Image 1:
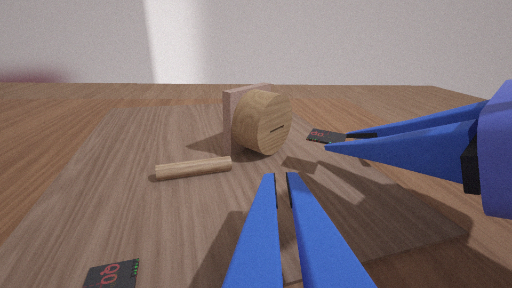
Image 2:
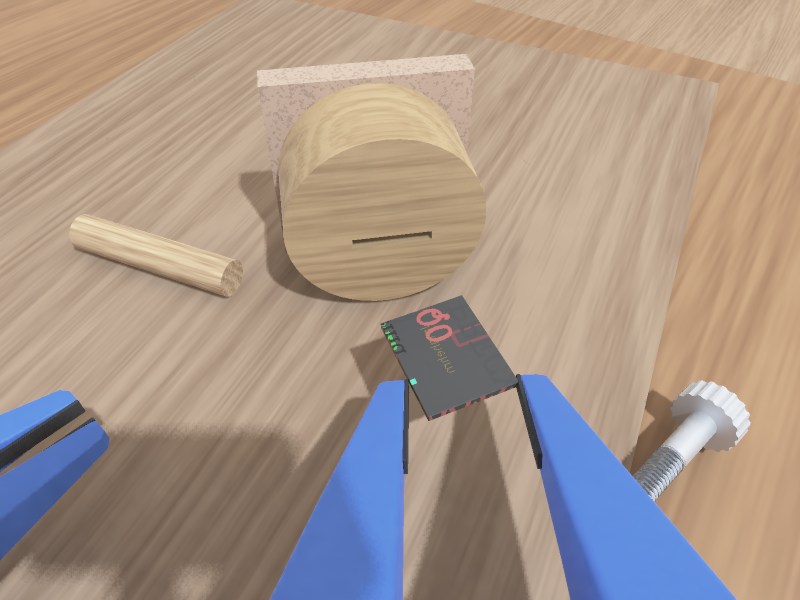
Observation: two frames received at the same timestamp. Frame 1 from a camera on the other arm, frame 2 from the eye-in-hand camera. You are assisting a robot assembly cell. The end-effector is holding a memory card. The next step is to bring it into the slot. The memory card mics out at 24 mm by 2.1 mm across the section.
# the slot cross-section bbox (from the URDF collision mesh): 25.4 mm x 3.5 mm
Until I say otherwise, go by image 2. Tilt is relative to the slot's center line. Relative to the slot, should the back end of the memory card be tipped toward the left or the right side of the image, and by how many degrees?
Toward the left side, 11.7 degrees

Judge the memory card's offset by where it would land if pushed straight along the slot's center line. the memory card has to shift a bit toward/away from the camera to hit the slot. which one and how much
away, 4 mm

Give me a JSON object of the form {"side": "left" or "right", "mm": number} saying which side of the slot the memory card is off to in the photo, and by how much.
{"side": "right", "mm": 3}

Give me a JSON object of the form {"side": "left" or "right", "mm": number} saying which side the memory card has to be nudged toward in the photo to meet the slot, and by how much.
{"side": "left", "mm": 3}

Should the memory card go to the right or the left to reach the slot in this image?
The left

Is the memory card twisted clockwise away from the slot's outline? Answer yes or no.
No
